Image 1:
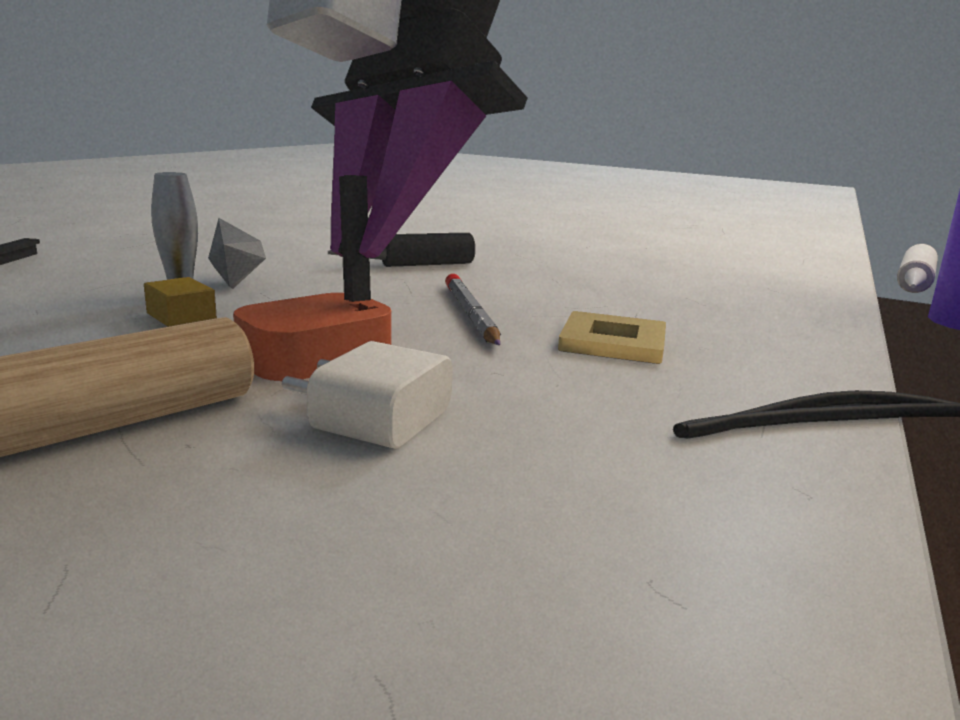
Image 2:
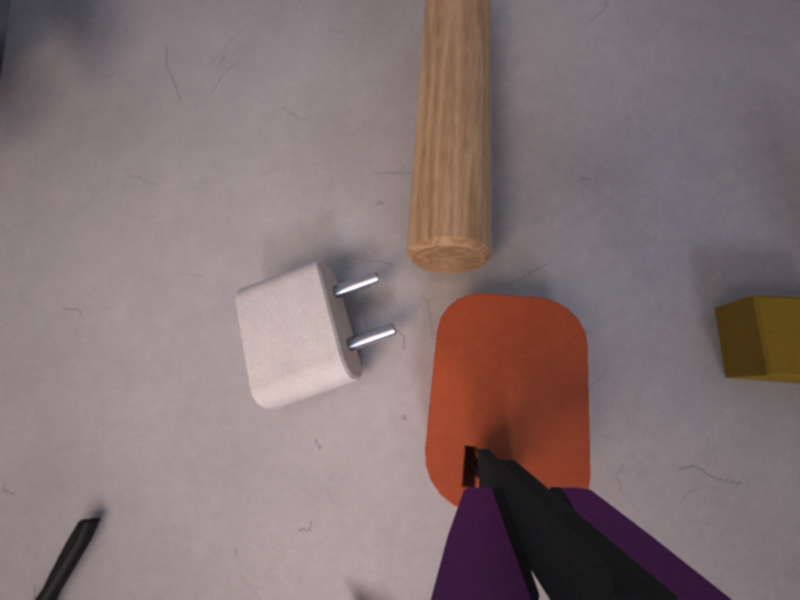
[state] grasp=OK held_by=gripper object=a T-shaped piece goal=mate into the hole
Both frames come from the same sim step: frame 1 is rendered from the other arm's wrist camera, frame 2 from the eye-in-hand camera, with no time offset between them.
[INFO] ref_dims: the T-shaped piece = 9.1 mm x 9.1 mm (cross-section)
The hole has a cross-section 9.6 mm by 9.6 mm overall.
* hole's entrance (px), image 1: [360, 306]
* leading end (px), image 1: [354, 300]
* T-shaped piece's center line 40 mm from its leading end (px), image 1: [351, 198]
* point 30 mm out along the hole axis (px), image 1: [360, 231]
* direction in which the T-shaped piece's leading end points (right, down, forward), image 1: [0.01, 0.98, 0.17]
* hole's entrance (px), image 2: [483, 468]
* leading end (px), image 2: [496, 468]
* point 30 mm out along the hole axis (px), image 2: [498, 506]
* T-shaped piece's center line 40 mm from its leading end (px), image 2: [587, 566]
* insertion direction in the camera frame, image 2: [0.16, 0.28, 0.95]
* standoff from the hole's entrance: 1.9 mm
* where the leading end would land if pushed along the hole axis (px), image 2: [495, 467]
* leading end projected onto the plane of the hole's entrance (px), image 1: [355, 305]

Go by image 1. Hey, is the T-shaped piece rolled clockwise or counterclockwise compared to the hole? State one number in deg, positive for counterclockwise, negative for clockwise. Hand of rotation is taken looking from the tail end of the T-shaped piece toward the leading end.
7

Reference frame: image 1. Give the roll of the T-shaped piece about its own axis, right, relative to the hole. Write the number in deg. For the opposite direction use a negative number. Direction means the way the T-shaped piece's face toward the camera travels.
7

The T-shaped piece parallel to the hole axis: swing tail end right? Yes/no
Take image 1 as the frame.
yes

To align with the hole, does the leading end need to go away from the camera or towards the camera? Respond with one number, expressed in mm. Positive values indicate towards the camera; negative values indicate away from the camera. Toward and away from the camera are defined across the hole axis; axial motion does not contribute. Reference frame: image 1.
2.2

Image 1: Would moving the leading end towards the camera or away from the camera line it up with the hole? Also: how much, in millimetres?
towards, 2.2 mm

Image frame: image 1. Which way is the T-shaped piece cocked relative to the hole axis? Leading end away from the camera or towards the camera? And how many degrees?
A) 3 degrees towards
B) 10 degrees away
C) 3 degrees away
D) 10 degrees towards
D

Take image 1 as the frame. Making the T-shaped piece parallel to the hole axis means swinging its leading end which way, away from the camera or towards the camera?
away

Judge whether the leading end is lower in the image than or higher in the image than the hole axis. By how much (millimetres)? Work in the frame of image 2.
higher, 0.4 mm

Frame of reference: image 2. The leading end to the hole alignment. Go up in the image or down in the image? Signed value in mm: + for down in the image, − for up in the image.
0.4
